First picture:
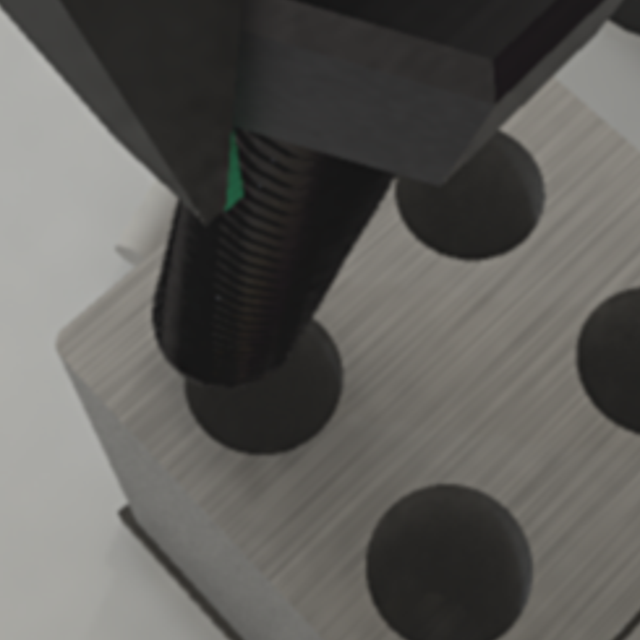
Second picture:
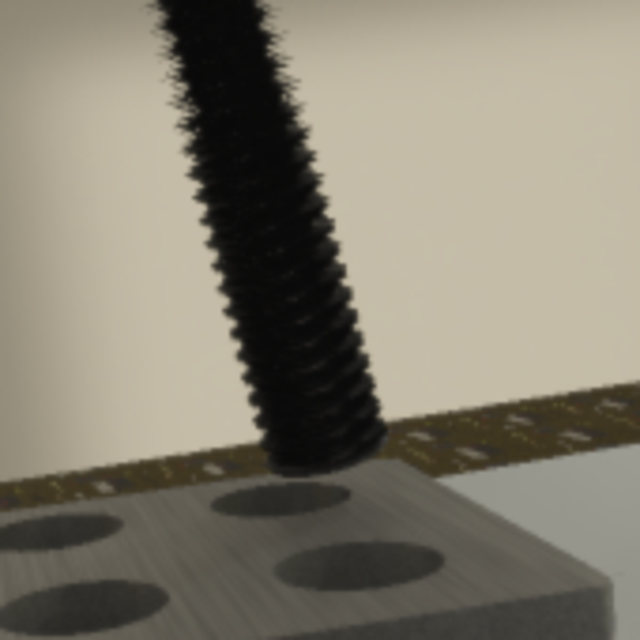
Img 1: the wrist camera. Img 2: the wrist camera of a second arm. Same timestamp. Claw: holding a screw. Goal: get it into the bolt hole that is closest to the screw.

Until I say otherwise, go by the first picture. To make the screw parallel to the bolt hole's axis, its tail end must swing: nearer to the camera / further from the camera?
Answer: Further
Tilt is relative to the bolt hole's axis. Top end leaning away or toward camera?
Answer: toward
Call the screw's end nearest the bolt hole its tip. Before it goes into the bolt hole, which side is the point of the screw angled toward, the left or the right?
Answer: It's angled toward the left.
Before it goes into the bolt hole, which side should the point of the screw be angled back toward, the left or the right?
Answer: It should be angled back toward the right.
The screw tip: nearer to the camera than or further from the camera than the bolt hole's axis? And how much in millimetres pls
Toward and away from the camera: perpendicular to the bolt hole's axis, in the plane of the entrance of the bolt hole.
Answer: Further, 7 mm
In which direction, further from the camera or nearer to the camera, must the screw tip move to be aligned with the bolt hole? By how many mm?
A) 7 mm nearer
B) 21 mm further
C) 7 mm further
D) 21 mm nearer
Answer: A
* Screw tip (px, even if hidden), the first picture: [224, 320]
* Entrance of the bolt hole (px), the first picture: [263, 377]
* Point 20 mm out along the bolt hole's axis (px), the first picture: [257, 328]
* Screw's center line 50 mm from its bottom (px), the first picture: [273, 201]
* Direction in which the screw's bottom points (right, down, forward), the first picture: [-0.18, 0.37, 0.91]
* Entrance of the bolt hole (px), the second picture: [280, 499]
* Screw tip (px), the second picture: [327, 455]
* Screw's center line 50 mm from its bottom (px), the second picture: [244, 135]
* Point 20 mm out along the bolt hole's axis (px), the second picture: [267, 369]
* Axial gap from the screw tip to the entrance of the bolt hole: 6 mm
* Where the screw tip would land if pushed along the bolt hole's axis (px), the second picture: [331, 492]
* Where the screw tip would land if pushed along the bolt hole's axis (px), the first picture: [227, 334]
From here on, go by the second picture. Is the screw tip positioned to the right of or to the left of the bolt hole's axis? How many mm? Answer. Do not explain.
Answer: Right, 8 mm
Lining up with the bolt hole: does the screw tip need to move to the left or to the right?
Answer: Left
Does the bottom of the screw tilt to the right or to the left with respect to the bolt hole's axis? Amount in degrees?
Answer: Right, 9°
